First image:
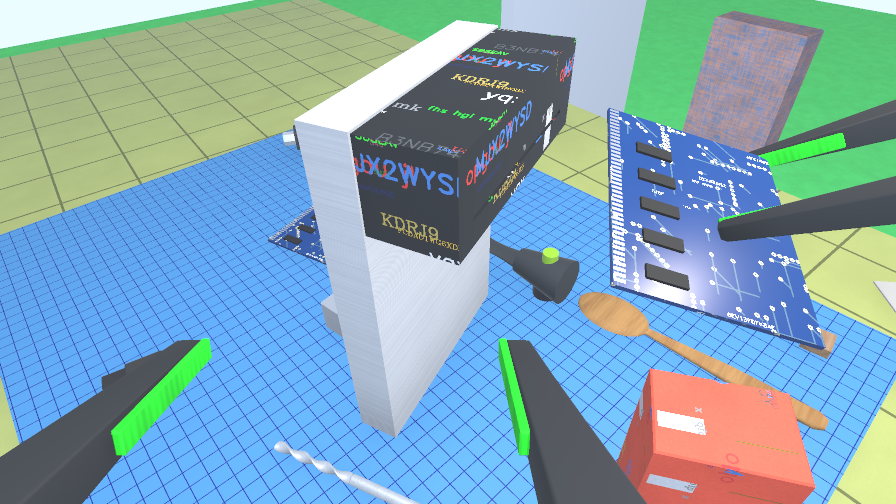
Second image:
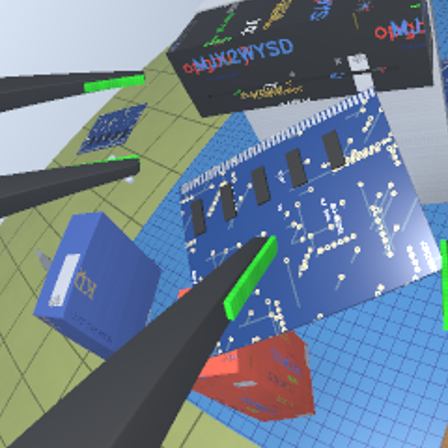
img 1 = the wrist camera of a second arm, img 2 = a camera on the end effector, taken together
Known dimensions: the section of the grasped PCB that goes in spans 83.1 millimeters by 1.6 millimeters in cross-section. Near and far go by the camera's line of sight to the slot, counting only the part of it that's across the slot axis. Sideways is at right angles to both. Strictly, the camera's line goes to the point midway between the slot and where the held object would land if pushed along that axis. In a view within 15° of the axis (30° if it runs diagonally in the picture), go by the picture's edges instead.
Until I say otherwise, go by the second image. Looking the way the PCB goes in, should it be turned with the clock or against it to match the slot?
With it
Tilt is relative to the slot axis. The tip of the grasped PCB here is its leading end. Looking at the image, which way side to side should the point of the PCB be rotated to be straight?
Right
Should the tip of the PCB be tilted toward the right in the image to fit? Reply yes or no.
yes
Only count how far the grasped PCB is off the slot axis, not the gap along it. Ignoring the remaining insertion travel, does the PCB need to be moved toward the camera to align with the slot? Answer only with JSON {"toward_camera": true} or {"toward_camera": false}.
{"toward_camera": true}
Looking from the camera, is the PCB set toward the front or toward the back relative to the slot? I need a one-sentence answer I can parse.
It is set toward the back.
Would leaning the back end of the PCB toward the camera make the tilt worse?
No
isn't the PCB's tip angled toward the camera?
yes
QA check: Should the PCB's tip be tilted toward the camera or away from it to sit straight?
The tip should be tilted 3° away from the camera.
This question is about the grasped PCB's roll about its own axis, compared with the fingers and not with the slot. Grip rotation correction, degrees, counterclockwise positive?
-13°
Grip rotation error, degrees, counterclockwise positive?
+13°
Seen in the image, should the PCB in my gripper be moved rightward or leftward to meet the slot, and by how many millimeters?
Rightward, 2.5 mm
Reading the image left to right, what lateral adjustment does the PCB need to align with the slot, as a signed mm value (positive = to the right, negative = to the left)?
+2.5 mm
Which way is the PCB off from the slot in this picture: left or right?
left
